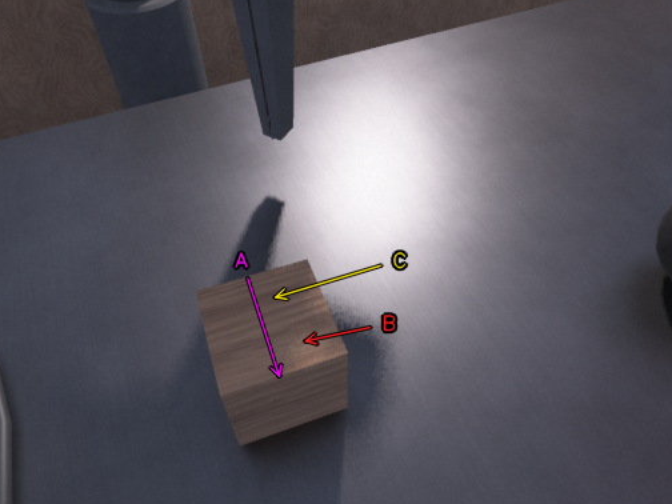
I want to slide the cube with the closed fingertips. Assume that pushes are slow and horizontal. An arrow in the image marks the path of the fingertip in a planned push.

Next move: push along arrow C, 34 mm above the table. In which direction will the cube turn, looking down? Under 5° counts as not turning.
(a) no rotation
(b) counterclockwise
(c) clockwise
b
